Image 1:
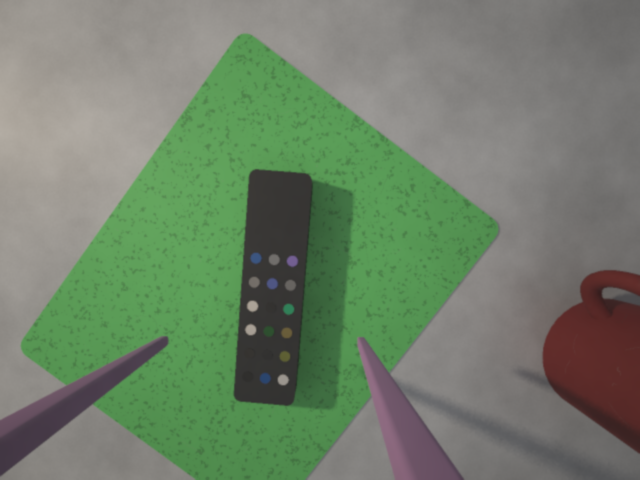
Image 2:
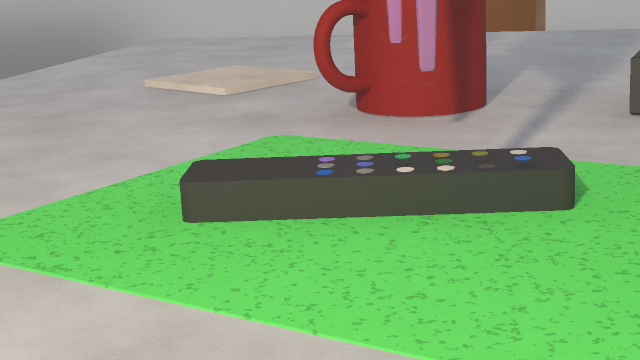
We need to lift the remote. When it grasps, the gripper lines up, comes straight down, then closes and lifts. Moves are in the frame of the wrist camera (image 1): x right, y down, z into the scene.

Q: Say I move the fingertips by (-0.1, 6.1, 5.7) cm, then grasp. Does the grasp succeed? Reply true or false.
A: false

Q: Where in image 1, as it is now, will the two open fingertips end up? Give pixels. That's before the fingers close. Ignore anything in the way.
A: (211, 395) and (344, 396)

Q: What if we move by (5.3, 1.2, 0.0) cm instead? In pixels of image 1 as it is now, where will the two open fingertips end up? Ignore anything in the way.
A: (273, 364) and (463, 365)

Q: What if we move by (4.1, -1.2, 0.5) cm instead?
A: (252, 313) and (435, 314)

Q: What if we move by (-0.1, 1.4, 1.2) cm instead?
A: (179, 358) and (352, 359)

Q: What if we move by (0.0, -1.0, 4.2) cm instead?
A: (204, 301) and (348, 301)

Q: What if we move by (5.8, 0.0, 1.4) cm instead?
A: (287, 330) and (459, 331)

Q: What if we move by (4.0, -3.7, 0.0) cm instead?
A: (248, 267) and (438, 267)

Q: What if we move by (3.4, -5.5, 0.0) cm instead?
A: (235, 230) and (425, 230)
